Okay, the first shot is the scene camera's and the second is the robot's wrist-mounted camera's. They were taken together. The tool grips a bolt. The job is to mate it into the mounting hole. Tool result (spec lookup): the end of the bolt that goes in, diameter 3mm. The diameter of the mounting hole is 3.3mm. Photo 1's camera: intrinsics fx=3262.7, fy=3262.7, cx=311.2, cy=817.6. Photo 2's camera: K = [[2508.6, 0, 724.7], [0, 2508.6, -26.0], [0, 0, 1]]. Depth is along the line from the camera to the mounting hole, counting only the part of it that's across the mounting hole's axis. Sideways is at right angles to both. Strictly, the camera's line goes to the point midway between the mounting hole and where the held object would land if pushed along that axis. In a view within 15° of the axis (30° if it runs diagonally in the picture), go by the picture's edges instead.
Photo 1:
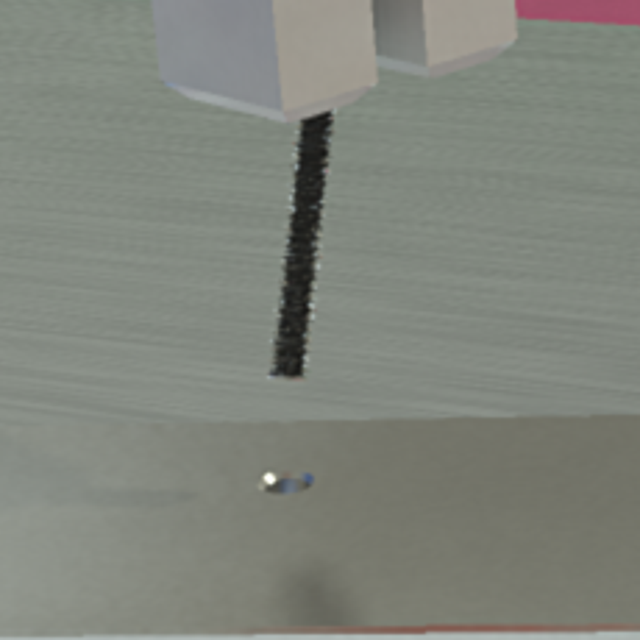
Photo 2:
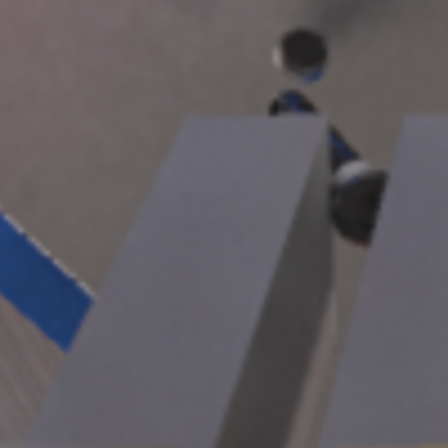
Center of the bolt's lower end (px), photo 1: (287, 379)
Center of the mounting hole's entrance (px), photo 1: (286, 482)
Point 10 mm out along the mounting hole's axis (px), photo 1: (274, 349)
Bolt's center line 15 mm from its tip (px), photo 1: (312, 160)
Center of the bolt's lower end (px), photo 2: (289, 110)
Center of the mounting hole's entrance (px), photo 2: (302, 55)
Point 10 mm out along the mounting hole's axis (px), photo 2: (283, 107)
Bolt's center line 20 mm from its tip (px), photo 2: (357, 192)
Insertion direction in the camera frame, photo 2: [-0.03, -0.31, 0.95]
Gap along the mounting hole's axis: 8.0 mm
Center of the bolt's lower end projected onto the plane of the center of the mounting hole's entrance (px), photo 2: (304, 69)
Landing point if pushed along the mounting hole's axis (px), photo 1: (296, 485)
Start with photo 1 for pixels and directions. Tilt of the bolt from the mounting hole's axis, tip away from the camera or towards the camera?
Towards
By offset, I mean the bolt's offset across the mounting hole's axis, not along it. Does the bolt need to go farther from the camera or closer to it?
Farther from the camera, by 0.8 mm.
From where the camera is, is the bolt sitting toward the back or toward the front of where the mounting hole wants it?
front
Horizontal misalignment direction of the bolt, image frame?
right
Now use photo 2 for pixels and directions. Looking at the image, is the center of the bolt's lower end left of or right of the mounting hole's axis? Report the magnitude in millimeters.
Right, 0.4 mm
